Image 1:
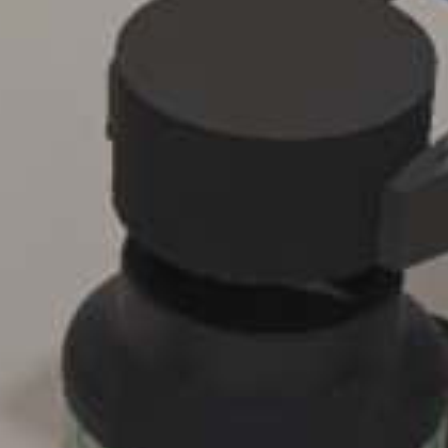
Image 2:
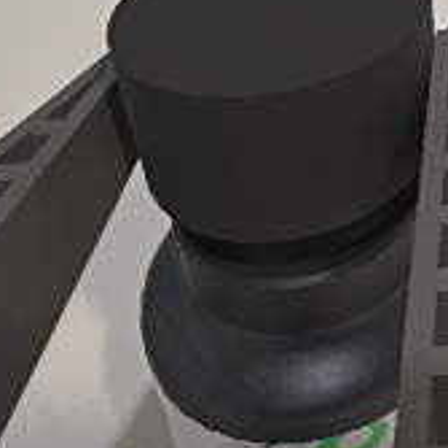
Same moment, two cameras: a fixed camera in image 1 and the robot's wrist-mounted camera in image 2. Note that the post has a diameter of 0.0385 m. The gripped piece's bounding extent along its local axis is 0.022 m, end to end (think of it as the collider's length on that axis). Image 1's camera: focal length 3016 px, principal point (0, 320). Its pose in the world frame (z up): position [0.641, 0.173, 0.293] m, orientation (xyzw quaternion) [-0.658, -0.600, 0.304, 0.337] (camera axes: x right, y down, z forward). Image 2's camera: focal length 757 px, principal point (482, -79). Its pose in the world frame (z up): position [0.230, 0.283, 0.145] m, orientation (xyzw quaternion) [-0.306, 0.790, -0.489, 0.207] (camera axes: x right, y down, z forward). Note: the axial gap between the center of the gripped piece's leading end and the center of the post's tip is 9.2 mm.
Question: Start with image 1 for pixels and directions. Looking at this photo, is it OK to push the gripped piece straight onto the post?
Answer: Yes. It's lined up and straight, so push it straight on.
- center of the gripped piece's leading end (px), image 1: (267, 197)
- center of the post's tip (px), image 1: (263, 254)
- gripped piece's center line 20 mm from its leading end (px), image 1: (274, 68)
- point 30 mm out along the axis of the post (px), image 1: (276, 63)
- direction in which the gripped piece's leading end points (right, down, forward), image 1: [0.00, 0.81, 0.58]
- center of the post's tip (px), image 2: (305, 174)
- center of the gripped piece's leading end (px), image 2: (297, 127)
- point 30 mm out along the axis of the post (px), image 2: (276, 5)
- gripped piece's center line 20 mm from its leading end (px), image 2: (278, 11)
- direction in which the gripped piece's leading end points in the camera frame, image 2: [0.02, 0.90, 0.44]
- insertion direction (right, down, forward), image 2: [0.03, 0.90, 0.44]
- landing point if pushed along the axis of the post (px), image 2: (305, 175)
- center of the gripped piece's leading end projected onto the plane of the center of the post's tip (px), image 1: (263, 253)
